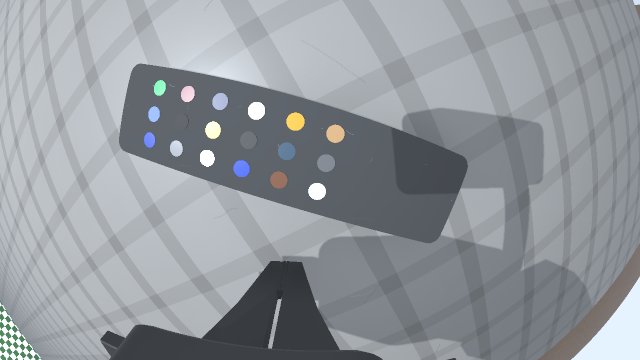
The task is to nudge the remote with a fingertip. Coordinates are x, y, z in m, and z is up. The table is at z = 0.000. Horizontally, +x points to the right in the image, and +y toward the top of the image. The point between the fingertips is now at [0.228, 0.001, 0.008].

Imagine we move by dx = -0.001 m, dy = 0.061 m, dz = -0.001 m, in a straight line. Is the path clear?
No
